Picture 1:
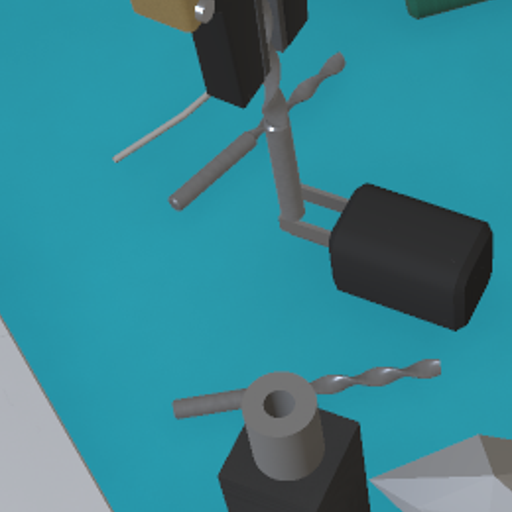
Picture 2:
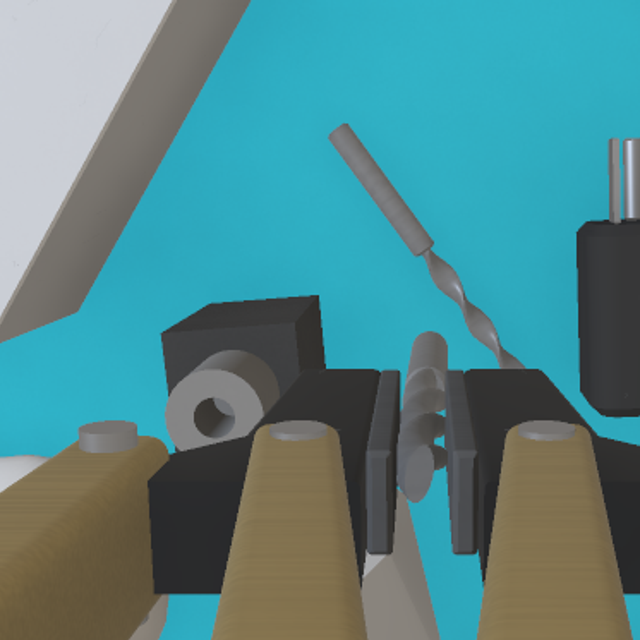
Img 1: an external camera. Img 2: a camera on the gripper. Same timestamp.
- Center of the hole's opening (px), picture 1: [279, 403]
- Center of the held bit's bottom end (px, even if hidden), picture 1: [293, 213]
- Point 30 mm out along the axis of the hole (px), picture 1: [265, 338]
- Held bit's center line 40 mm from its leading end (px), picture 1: [274, 107]
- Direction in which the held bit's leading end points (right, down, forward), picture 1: [0.06, 0.49, 0.87]
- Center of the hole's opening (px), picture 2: [214, 417]
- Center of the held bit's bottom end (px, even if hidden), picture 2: [430, 348]
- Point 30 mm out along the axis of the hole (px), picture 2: [179, 458]
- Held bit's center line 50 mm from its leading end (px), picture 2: [424, 410]
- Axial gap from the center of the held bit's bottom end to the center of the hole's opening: 19 mm
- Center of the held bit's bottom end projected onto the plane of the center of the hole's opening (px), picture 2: [429, 332]
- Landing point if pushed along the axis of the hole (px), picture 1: [300, 258]

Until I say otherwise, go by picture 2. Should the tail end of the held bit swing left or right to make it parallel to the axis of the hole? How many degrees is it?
Right, 1 degree

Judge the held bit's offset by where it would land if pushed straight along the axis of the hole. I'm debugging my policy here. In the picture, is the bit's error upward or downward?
Upward

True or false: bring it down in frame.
True
